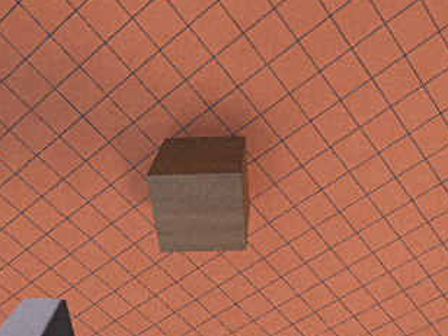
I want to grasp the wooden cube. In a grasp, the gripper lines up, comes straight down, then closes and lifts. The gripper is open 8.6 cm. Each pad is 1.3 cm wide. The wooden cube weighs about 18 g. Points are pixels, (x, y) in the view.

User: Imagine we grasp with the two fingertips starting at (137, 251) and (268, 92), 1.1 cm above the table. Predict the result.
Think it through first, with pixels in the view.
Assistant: Way in: clear.
The fingers overlap it by 2.0 cm from their tips.
Width at the pads: 4.3 cm
Once gripped, the pads press on it head-on.
Weight: about 18 g
Center of mass: (204, 192), 0.4 cm horizontally from the middle of where it's gripped
The pads can hold that.
Answer: It's held firmly, and lifts cleanly.
